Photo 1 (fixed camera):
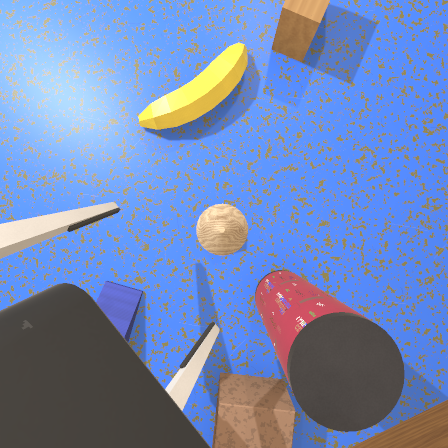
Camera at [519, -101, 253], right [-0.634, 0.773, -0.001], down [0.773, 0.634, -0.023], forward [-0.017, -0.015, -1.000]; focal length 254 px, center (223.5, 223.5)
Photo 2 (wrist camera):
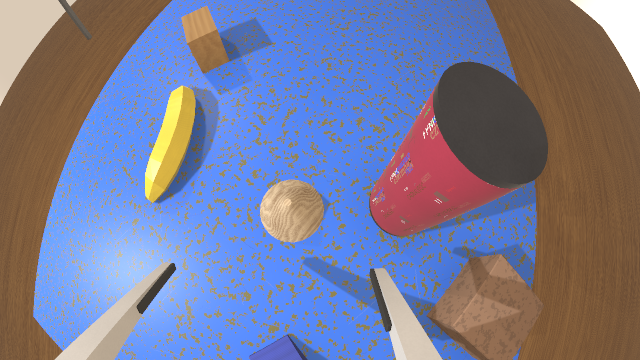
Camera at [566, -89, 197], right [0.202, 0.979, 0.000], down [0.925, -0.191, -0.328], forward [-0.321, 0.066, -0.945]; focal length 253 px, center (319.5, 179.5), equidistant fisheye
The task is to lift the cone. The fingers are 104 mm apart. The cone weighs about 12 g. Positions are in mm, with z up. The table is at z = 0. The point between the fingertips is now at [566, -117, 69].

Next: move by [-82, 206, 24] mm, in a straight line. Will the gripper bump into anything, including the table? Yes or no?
Yes

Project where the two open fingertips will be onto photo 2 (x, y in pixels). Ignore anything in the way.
[477, 67] and [563, 90]
